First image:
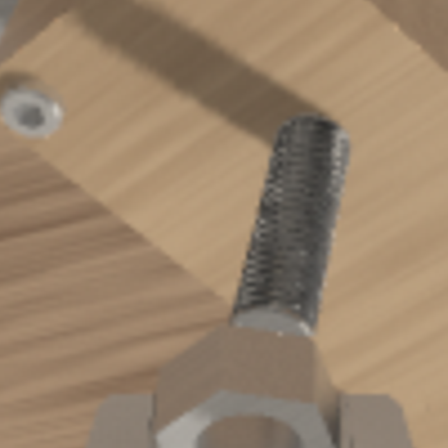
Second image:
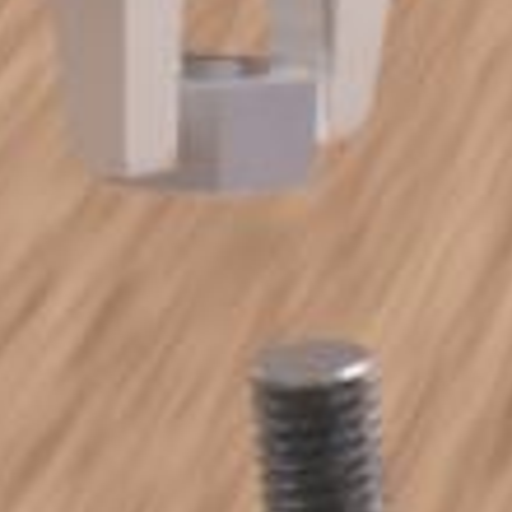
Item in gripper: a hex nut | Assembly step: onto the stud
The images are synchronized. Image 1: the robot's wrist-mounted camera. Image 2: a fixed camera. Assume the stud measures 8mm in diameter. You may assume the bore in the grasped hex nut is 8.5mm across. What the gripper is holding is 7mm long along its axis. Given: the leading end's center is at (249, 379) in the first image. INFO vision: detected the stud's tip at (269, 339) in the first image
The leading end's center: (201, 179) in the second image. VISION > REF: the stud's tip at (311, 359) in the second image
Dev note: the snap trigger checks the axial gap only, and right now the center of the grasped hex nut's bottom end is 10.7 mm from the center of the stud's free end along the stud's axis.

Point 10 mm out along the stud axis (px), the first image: (249, 429)
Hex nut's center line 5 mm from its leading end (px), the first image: (248, 429)
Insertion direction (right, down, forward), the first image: [0.14, -0.62, 0.77]
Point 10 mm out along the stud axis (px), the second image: (297, 204)
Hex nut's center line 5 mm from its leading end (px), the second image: (203, 99)
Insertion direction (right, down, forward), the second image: [0.12, 0.94, 0.31]
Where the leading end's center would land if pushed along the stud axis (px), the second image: (217, 343)
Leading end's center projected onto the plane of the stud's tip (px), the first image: (271, 282)
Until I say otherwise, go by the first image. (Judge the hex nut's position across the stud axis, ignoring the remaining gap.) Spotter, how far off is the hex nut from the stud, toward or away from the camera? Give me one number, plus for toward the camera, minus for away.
+7 mm
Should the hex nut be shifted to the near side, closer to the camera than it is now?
No
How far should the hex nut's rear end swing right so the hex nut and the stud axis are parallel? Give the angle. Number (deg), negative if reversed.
-10
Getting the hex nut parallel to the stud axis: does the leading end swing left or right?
Right
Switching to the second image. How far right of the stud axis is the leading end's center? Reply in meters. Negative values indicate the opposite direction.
-0.006
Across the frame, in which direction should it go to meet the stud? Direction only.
right
